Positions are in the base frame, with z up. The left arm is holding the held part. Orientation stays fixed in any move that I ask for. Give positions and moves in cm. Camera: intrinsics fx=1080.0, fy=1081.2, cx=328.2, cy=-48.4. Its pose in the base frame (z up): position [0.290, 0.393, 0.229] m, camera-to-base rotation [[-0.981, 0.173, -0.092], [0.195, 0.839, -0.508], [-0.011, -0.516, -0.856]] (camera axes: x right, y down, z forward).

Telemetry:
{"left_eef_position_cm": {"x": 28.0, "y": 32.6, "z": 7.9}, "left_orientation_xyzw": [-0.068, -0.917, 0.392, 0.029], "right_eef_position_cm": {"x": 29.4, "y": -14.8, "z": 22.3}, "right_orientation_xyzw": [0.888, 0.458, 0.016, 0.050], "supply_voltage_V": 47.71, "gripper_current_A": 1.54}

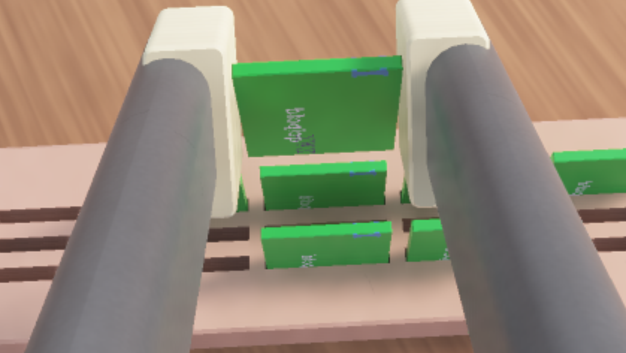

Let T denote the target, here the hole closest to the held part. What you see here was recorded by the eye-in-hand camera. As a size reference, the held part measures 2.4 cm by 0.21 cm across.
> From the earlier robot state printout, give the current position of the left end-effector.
{"x": 28.0, "y": 32.6, "z": 7.9}
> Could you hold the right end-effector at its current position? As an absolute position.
{"x": 29.4, "y": -14.8, "z": 22.3}
